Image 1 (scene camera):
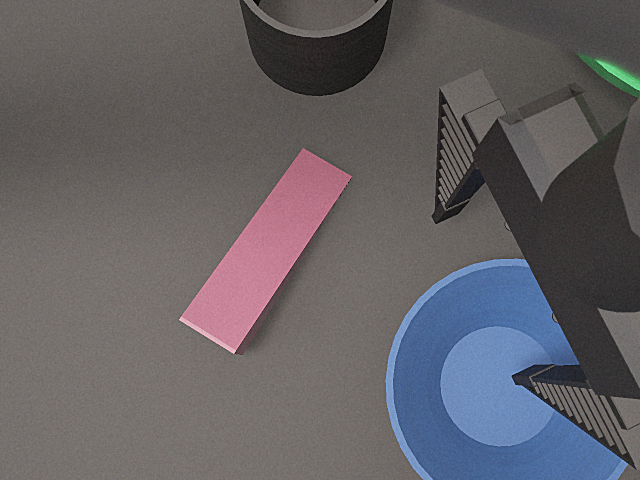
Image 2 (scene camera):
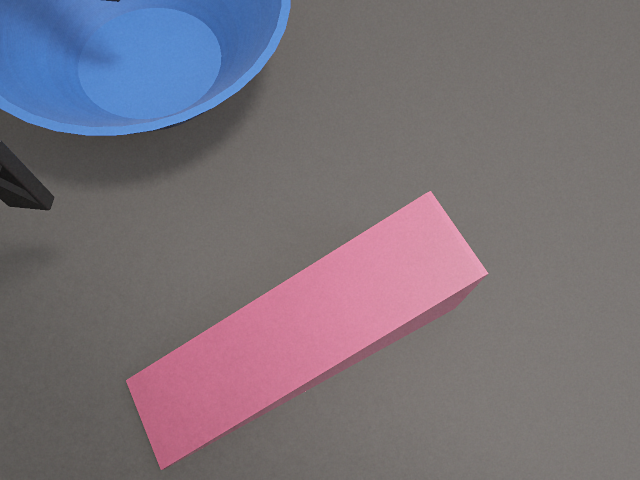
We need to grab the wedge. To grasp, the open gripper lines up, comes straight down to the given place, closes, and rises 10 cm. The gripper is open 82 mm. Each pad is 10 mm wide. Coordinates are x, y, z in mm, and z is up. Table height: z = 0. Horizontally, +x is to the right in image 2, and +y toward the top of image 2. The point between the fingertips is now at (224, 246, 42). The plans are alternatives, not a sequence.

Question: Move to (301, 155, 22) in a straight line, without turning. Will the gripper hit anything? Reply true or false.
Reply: true

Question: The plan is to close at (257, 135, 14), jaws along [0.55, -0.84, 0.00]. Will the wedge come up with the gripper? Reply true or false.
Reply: false

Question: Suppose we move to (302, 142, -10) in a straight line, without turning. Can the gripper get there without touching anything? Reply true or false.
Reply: false
